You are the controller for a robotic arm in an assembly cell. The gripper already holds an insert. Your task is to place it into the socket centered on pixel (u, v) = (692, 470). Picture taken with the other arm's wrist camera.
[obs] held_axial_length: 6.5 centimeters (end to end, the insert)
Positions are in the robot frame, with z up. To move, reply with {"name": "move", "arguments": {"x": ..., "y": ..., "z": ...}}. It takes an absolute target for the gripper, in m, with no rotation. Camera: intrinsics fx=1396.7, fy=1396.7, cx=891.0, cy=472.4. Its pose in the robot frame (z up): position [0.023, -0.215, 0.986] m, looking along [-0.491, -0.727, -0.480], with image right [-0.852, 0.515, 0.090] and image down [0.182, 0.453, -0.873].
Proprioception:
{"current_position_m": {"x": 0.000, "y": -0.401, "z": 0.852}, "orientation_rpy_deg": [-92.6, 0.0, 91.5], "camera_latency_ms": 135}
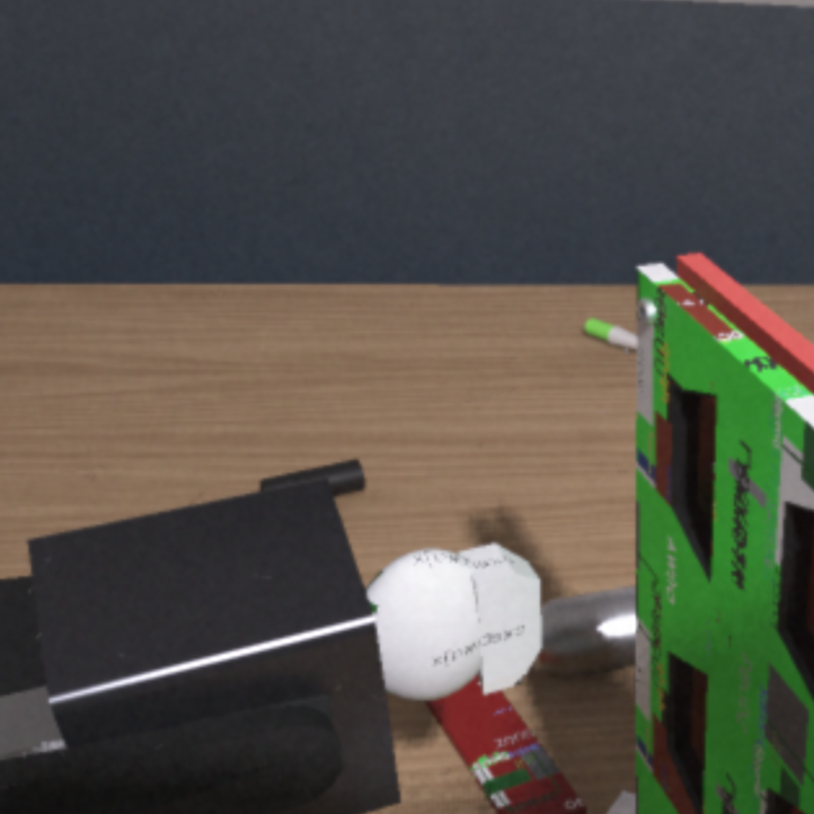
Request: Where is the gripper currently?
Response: {"x": 0.000, "y": -0.401, "z": 0.852}
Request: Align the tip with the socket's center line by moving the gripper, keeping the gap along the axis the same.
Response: {"name": "move", "arguments": {"x": 0.000, "y": -0.392, "z": 0.876}}
